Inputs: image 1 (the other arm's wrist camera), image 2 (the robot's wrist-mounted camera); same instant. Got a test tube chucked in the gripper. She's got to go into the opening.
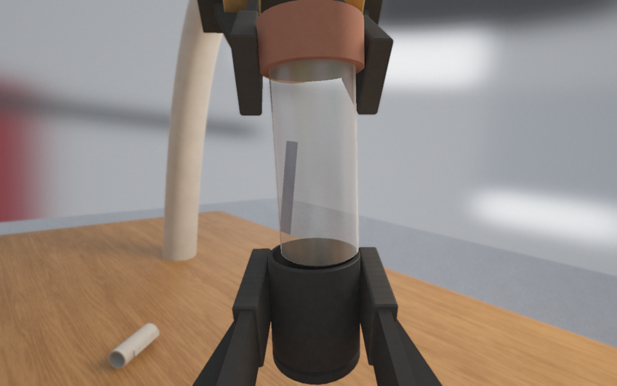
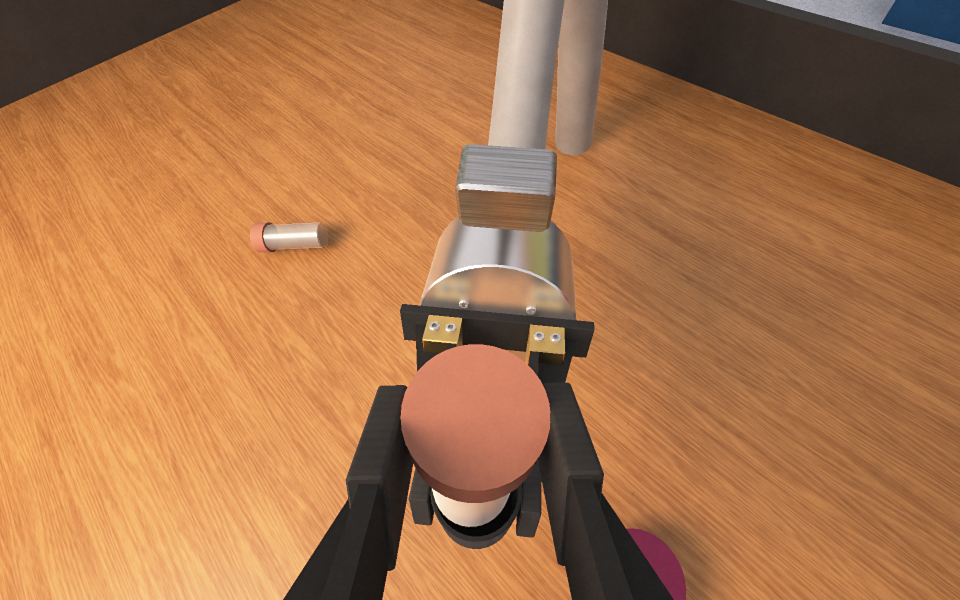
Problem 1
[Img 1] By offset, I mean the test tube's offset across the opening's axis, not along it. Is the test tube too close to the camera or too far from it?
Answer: Too close
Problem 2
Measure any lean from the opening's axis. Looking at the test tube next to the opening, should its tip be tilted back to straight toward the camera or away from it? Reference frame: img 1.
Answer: Its tip should be tilted back toward the camera.
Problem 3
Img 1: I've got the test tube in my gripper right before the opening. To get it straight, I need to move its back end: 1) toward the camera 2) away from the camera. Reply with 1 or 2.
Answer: 2
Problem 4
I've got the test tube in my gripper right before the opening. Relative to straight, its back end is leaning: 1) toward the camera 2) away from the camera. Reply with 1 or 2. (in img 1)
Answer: 1
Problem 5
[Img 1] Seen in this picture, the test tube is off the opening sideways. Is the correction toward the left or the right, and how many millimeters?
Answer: Toward the left, 2 mm
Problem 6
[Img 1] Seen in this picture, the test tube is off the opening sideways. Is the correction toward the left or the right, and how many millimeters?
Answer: Toward the left, 2 mm
